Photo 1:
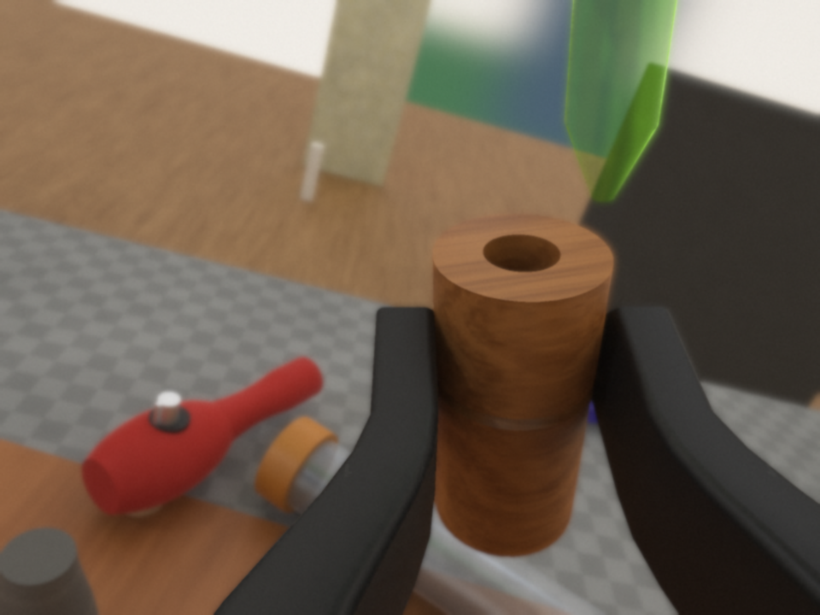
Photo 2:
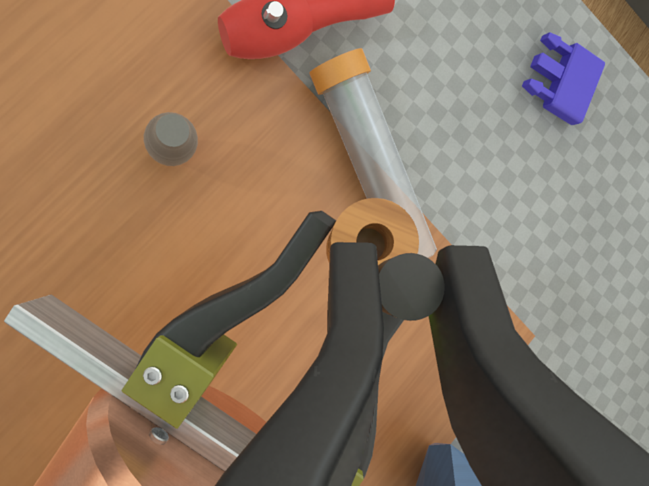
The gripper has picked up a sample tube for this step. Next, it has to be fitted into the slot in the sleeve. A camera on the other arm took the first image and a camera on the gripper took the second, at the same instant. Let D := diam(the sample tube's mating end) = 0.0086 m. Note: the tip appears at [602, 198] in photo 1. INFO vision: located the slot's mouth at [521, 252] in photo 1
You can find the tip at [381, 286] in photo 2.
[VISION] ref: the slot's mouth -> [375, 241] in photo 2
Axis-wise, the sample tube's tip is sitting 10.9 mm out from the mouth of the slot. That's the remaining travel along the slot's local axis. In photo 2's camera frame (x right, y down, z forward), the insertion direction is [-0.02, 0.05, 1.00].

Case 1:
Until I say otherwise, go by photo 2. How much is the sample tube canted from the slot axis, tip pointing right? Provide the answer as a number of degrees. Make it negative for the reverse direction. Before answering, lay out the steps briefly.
Tip at [381, 286]
30 mm back along its center line: [403, 286]
If it were straight, that would be at [406, 292]
The difference has a component of 2.7 px left
At about 6.07 px/mm, that's 2.7 / 6.07 = 0.4 mm
Its rear end leans asin(0.4 / 30) = 1° that way, so its tip points right
Answer: 1
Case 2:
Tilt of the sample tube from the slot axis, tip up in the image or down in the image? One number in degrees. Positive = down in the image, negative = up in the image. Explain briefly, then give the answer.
Tip at [381, 286]
30 mm back along its center line: [403, 286]
If it were straight, that would be at [406, 292]
The difference has a component of 5.8 px up in the image
At about 6.1 px/mm, that's 5.8 / 6.1 = 1.0 mm
Its rear end leans asin(1.0 / 30) = 2° that way, so its tip points down in the image
Answer: 2
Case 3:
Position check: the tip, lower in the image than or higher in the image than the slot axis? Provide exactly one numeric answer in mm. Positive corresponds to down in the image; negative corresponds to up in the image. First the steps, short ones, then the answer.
Tip at [381, 286], slot at [375, 241]
Gap along the axis ≈ 10.9 mm
Pushed straight in, it lands at [375, 285]
Its miss has a component of 43.7 px down in the image
Scale that way ≈ 4.11 px/mm
Offset = 43.7 / 4.11 = 10.6 mm
Answer: 10.6
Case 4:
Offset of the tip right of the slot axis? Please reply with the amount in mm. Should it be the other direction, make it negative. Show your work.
Tip at [381, 286], slot at [375, 241]
Gap along the axis ≈ 10.9 mm
Pushed straight in, it lands at [375, 285]
Its miss has a component of 0.5 px right
Scale that way ≈ 4.1 px/mm
Offset = 0.5 / 4.1 = 0.1 mm
Answer: 0.1
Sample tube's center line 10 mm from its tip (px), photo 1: [613, 96]
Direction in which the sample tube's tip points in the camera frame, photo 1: [0.06, 0.84, 0.54]
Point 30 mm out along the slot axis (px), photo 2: [394, 232]
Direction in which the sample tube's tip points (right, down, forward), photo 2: [-0.01, 0.09, 1.00]
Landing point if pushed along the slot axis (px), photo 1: [588, 290]
